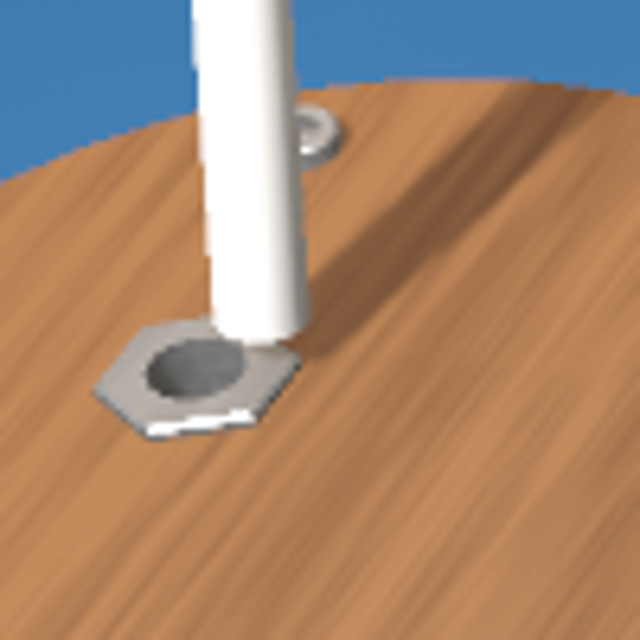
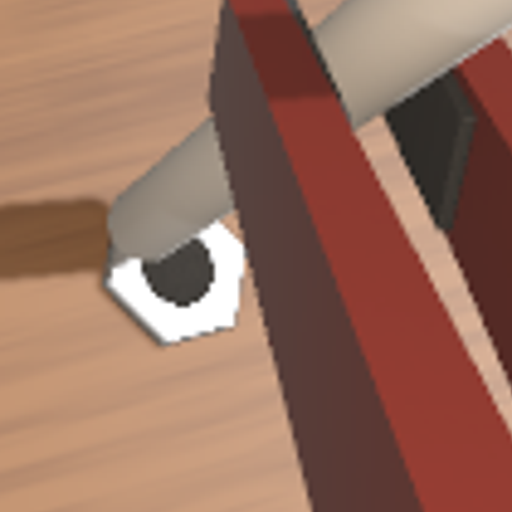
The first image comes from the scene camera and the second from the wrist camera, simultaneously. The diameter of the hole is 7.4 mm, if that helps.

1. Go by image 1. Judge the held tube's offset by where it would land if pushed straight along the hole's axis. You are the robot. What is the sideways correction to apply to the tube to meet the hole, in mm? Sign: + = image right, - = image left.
-5.3 mm

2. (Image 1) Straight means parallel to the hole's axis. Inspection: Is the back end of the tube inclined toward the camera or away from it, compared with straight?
The back end is inclined 4° away from the camera.

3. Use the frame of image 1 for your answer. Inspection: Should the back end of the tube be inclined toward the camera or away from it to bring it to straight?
The back end should be inclined 4° toward the camera.

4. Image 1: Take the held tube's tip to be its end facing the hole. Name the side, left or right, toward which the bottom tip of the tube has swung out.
left
